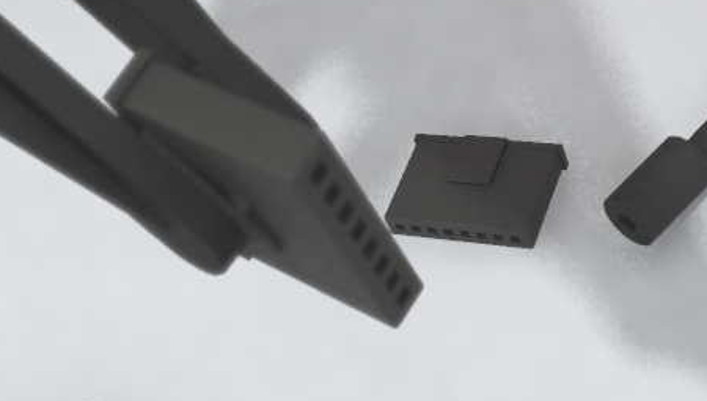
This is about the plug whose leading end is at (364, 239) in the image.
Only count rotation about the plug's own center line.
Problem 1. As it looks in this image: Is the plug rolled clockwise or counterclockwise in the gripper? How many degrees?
Counterclockwise, 5.6°
